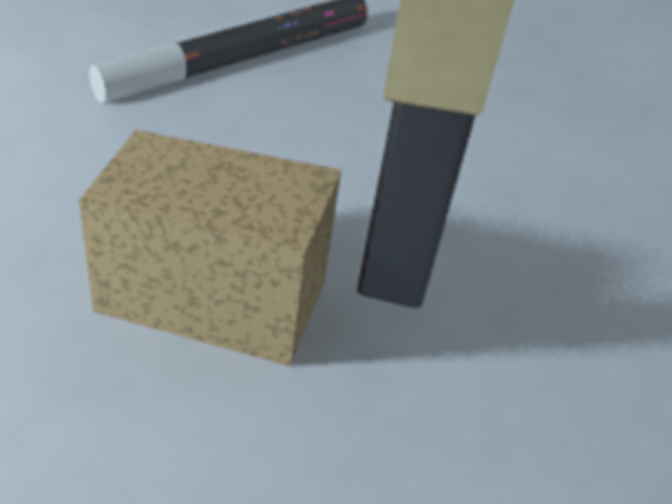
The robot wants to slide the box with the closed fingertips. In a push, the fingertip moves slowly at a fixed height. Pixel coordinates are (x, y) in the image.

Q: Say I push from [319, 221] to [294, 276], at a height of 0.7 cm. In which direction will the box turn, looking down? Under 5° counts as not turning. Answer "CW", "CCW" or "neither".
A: CW
